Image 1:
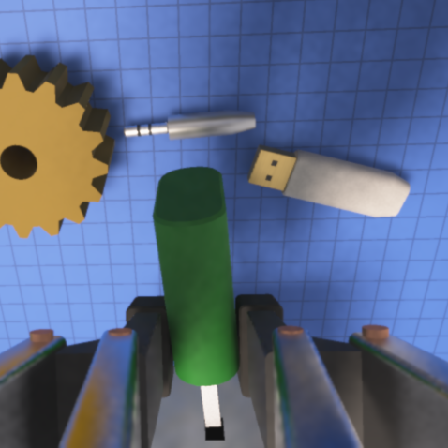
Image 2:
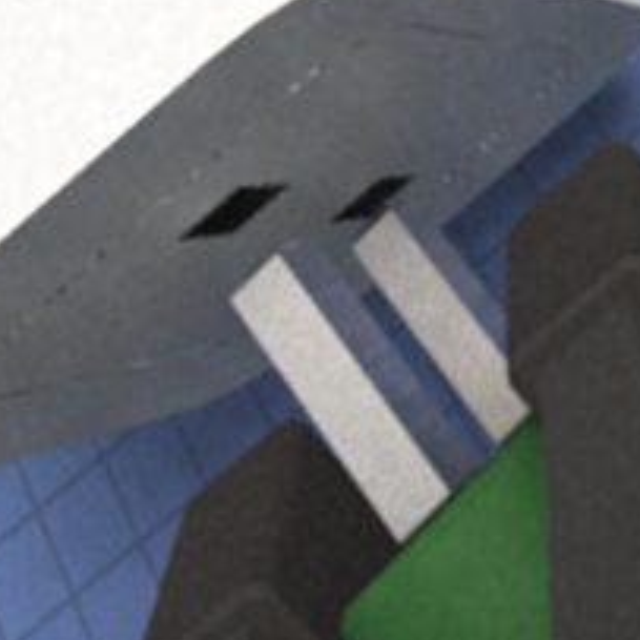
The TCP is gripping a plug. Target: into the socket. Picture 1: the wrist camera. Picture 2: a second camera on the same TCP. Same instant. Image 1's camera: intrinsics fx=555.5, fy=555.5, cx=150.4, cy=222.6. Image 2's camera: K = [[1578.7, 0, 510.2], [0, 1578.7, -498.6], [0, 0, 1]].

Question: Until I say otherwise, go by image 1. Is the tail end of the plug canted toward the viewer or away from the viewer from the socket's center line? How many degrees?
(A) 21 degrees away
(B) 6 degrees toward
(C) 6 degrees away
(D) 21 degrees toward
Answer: C
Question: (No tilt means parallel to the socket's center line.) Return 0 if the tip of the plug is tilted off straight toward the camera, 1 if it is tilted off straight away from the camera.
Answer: 0
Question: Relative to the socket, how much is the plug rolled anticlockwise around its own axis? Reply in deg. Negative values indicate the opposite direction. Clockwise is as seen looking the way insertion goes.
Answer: -1
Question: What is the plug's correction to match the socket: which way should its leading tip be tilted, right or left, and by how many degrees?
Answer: Left, 4 degrees
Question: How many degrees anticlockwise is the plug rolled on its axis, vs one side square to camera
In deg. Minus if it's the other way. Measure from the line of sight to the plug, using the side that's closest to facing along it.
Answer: -3
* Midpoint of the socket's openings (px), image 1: [212, 397]
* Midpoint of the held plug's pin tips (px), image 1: [212, 391]
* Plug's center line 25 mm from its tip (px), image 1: [203, 319]
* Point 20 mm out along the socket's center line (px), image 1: [211, 346]
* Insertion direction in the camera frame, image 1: [0.07, 0.86, 0.50]
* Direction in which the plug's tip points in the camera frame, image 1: [0.13, 0.91, 0.40]
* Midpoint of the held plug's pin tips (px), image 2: [329, 237]
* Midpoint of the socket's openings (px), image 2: [310, 204]
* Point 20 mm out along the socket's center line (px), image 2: [468, 475]
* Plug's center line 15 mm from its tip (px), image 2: [467, 424]
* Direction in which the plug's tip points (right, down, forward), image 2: [-0.66, -0.65, 0.38]
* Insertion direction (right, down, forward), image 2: [-0.57, -0.66, 0.48]
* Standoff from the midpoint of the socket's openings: 2.6 mm
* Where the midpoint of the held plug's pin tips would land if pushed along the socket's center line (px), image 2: [310, 204]
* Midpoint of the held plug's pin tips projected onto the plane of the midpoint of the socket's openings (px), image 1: [212, 397]
